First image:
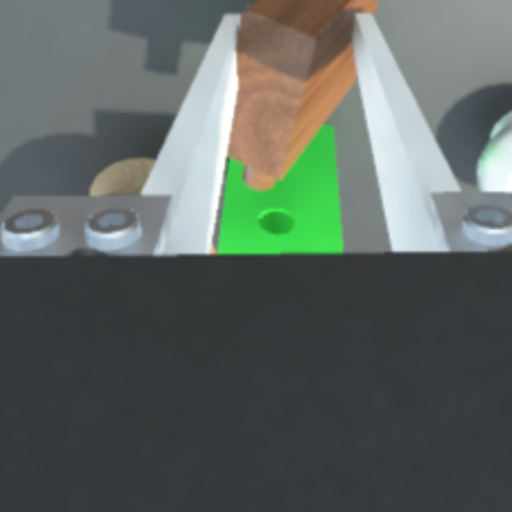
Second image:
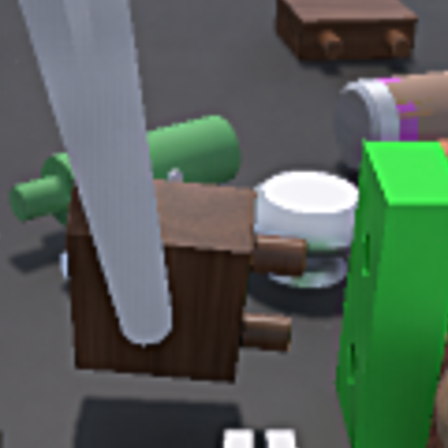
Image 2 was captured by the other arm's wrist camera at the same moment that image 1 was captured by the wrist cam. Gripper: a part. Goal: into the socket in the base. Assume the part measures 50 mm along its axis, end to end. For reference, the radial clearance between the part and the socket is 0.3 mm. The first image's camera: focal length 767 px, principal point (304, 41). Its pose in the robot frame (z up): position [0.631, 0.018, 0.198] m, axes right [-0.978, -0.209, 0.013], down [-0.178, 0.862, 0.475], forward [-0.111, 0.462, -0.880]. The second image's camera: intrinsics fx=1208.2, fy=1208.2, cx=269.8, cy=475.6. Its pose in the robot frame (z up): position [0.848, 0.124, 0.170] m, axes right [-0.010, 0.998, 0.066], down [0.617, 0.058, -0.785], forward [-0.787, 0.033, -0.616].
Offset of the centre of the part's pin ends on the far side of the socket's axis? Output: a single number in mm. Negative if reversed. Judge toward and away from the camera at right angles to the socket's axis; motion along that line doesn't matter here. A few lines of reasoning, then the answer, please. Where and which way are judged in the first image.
The first image: leading end at (282, 150), socket at (278, 185)
The second image: leading end at (297, 298), socket at (358, 311)
Let g be the gap along the axis, d the offset away from the first image's camera, and s the offset to the right in the first image
s ≈ 0.1 mm
In the first image it looks 9.2 mm out along the axis: 0.78 g + 0.63 d = 9.2
In the second image it looks -2.7 mm across the axis (down is positive): 0.83 d - 0.55 s = -2.7
Solving: g = 14.4 mm, d = -3.2 mm
Final answer: -3.2
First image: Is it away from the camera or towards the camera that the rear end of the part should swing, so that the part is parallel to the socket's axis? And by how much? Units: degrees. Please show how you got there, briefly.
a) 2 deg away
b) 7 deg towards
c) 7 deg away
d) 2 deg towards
If it were straight, the part would be seen about 54° from end-on
It's seen about 52° from end-on
Its rear end leans 54 - 52 = 2° towards the camera, so its leading end points away from the camera
Final answer: a
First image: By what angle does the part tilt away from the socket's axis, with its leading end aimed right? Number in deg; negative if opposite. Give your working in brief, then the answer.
Leading end at (282, 150)
30 mm back along its center line: (306, 54)
If it were straight, that would be at (293, 50)
The difference has a component of 13.5 px right
At about 4.11 px/mm, that's 13.5 / 4.11 = 3.3 mm
Its rear end leans asin(3.3 / 30) = 6° that way, so its leading end points left
Final answer: -6
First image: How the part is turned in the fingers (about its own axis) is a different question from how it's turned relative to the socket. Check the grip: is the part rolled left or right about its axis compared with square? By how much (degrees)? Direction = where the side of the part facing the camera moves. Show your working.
Across its leading end, its midline runs from (268, 144) to (296, 156)
Square in the fingers, that would run from (267, 147) to (297, 152)
So it's rolled about 24° left
Final answer: 24 deg left
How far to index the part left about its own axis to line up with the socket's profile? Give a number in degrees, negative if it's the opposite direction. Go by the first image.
-24
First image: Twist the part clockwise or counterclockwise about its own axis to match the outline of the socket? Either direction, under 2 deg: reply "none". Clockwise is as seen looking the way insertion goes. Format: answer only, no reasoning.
counterclockwise
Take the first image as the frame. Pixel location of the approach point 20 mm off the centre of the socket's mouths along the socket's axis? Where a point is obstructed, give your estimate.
(284, 125)
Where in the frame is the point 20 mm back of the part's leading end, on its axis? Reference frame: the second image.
(208, 289)
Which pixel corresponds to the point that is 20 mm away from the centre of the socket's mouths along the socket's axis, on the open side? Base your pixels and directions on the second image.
(271, 310)
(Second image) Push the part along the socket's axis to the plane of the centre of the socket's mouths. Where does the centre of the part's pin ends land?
(360, 299)
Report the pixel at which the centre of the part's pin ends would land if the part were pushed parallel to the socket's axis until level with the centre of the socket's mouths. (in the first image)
(277, 193)
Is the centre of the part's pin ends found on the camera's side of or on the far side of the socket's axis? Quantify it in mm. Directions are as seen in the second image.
1.6 mm to the camera's side
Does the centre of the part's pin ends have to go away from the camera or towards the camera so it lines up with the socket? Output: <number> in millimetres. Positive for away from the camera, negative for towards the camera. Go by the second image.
1.6
